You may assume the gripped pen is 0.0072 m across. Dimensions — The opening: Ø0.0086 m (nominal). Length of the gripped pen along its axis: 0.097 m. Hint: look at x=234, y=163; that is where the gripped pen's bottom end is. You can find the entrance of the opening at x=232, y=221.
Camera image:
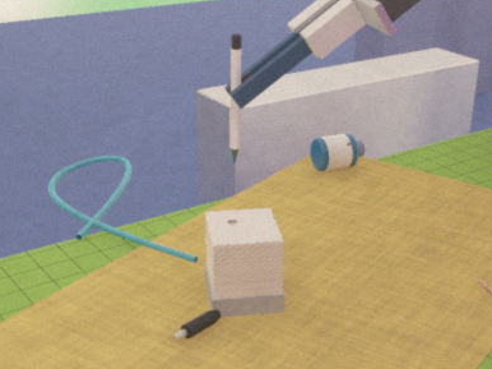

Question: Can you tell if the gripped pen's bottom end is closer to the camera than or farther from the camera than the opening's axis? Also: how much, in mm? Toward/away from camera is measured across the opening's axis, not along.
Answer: Can't tell exactly from this view: probably between 4 mm closer and 6 mm farther. A closer look or another angle would help.

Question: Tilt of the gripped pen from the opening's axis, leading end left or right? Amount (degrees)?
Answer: Left, 1°

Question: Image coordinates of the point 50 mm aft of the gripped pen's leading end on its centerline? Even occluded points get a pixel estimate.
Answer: x=235, y=99

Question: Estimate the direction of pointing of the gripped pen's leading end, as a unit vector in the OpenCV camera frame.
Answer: [-0.06, 0.85, 0.52]

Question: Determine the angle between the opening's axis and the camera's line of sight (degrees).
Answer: 64°

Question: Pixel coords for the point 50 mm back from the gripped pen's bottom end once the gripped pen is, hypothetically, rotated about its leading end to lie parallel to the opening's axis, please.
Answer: x=233, y=98

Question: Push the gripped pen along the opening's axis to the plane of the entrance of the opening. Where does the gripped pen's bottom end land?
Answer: x=235, y=221

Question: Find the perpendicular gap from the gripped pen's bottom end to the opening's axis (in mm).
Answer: 2 mm

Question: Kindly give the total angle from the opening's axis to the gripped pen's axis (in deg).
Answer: 3°
